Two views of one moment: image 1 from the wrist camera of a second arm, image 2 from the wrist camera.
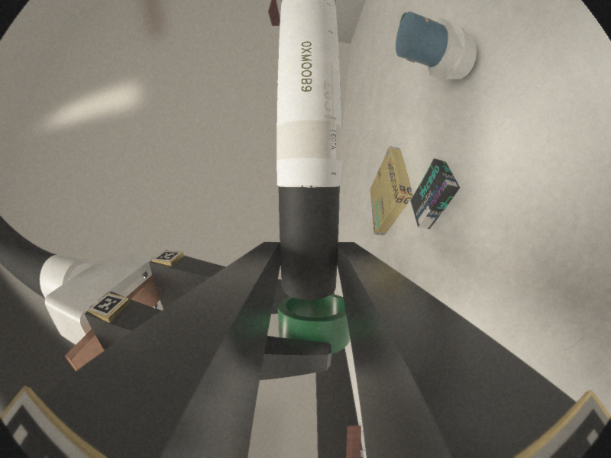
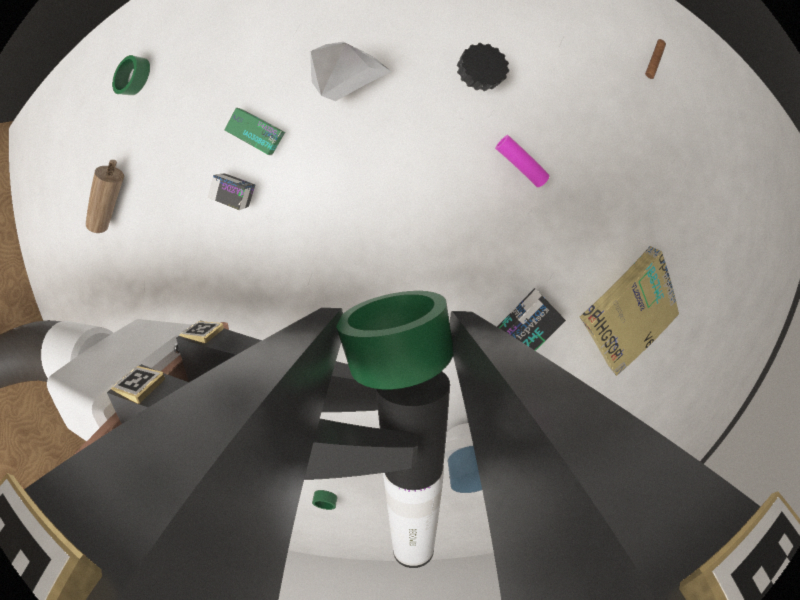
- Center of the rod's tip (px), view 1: (308, 285)
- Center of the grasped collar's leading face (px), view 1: (315, 304)
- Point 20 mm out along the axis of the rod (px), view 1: (308, 319)
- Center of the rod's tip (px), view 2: (412, 382)
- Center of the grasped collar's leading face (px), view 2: (401, 357)
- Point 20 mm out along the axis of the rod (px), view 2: (412, 330)
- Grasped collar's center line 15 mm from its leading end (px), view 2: (392, 318)
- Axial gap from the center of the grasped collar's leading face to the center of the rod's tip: 8.3 mm
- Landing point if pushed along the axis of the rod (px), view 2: (402, 377)
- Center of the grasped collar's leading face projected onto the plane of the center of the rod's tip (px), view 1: (315, 289)
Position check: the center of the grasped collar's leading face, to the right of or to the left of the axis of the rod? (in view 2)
Left
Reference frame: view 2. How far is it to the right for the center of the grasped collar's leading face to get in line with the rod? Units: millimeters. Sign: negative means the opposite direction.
+3.6
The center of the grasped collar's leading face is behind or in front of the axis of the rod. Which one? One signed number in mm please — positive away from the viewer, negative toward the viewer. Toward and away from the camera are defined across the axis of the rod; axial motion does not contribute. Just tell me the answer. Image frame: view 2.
+3.1
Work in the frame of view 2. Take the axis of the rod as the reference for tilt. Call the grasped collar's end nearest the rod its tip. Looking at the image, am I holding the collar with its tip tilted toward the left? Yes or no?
No
